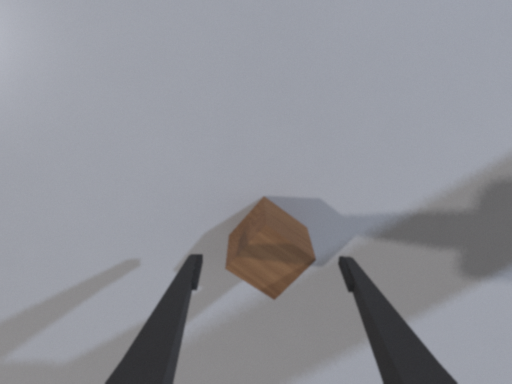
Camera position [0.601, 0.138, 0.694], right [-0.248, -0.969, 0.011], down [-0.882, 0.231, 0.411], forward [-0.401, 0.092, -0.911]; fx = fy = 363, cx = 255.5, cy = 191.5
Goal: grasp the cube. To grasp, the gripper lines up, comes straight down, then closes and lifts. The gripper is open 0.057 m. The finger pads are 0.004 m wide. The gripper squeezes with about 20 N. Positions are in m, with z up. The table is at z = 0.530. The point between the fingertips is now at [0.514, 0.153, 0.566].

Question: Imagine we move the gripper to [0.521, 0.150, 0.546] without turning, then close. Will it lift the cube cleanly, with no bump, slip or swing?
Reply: No
